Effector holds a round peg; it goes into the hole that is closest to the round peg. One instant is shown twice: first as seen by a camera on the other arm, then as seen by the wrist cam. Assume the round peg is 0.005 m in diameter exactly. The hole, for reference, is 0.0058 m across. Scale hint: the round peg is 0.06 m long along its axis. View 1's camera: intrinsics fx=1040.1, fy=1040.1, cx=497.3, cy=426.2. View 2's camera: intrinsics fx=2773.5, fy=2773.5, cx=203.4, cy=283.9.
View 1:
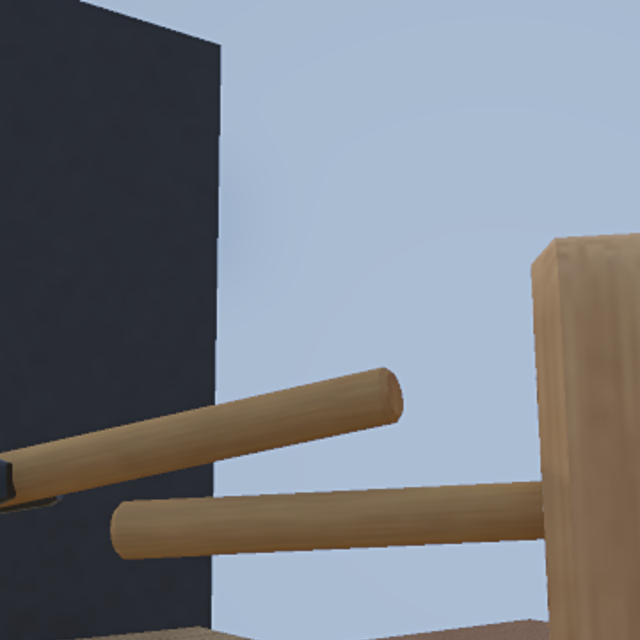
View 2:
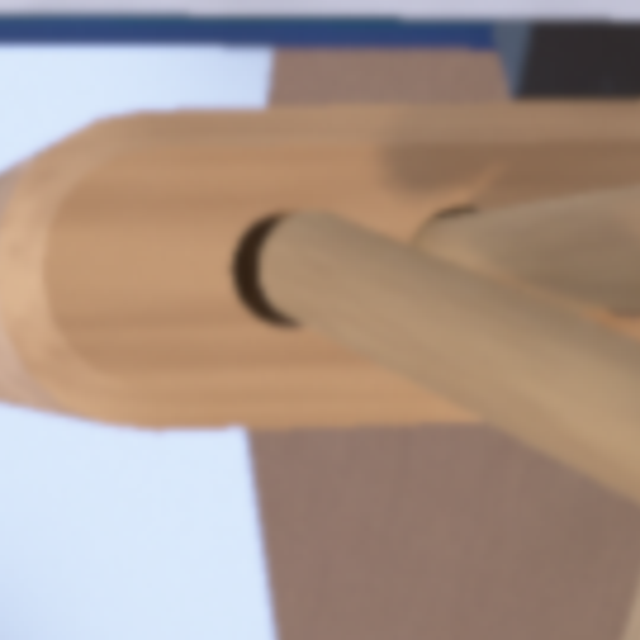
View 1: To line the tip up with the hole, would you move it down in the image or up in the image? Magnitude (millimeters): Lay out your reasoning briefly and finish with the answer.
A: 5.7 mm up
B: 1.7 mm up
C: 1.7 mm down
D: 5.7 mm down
Tip at (395, 393), hole at (537, 406)
Gap along the axis ≈ 12.1 mm
Pushed straight in, it lands at (536, 386)
Its miss has a component of 20.5 px up in the image
Scale that way ≈ 11.73 px/mm
Offset = 20.5 / 11.73 = 1.7 mm
Answer: C
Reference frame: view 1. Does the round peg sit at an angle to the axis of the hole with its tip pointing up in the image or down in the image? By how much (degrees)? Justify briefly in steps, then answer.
Tip at (395, 393)
30 mm back along its center line: (90, 460)
If it were straight, that would be at (51, 411)
The difference has a component of 51.9 px down in the image
At about 11.19 px/mm, that's 51.9 / 11.19 = 4.6 mm
Its back end leans asin(4.6 / 30) = 9° that way, so its tip points up in the image
Answer: 9° up
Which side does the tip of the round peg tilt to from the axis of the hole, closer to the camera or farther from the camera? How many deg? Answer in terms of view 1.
11° closer
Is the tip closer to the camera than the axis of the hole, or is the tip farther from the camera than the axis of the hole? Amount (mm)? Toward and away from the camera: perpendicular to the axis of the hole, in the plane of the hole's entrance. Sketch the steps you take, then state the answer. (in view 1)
View 1: tip at (395, 393), hole at (537, 406)
View 2: tip at (308, 263), hole at (289, 269)
Let g be the gap along the axis, d the offset away from view 1's camera, and s the offset downward in view 1
s ≈ -1.8 mm
In view 1 it looks 12.1 mm out along the axis: 1.0 g + 0.01 d = 12.1
In view 2 it looks -0.2 mm across the axis (down is positive): 0.98 d + 0.19 s = -0.2
Solving: g = 12.1 mm, d = 0.1 mm
Answer: 0.1 mm farther
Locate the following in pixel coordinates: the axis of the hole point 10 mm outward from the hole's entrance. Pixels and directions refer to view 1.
(421, 412)
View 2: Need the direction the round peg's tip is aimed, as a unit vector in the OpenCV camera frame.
[-0.32, -0.17, 0.93]
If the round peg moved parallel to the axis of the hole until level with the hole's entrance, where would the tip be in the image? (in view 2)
(253, 270)
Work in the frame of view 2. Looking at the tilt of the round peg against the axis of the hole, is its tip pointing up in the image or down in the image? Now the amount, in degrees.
11° up
